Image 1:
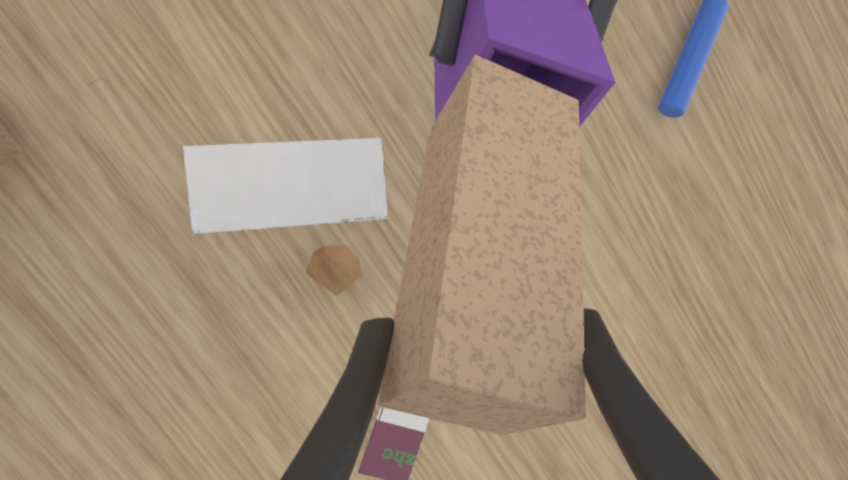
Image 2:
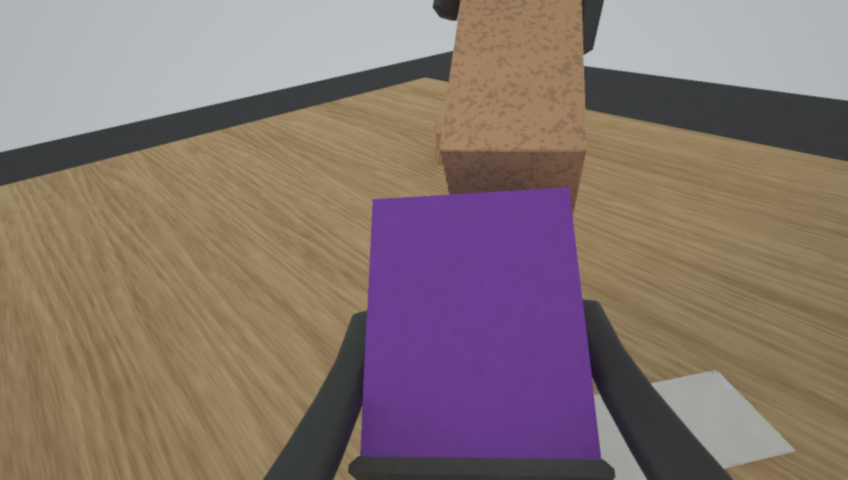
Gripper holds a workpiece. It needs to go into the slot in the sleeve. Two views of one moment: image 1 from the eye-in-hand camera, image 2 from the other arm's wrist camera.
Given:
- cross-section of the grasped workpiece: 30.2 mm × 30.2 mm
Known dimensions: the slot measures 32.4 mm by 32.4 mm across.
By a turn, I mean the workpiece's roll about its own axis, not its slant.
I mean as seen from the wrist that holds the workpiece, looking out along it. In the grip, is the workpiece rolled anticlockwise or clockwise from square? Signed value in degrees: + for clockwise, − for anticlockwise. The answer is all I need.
28

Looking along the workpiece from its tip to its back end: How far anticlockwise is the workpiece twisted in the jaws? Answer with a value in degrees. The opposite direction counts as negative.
28

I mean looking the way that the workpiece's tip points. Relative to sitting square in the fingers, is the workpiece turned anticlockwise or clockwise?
Clockwise

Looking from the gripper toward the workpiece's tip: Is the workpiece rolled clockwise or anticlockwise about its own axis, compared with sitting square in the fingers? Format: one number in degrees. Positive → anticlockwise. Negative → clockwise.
-28
